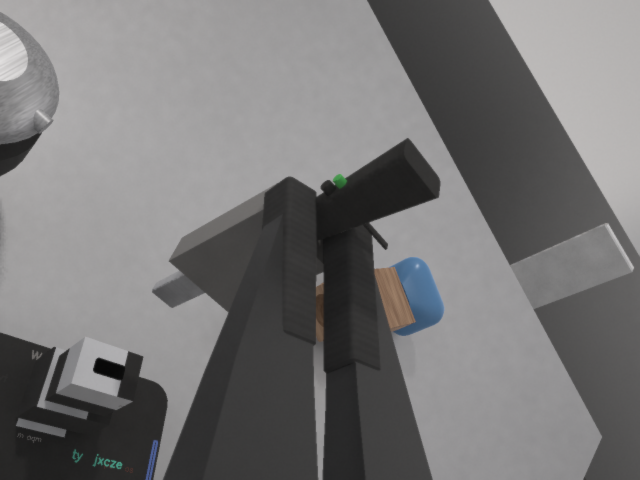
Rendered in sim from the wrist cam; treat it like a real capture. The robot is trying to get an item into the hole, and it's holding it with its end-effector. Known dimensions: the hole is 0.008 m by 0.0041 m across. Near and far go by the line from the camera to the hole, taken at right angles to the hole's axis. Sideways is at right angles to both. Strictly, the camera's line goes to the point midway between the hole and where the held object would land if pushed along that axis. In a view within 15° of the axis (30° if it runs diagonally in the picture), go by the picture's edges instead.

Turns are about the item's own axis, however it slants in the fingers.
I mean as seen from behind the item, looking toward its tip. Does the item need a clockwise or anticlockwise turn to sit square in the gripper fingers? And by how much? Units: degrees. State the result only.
anticlockwise, 17 degrees

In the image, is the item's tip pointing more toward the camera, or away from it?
away

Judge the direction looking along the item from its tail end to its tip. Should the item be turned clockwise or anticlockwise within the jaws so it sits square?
anticlockwise

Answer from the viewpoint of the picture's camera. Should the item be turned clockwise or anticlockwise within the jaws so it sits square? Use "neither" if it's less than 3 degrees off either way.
anticlockwise
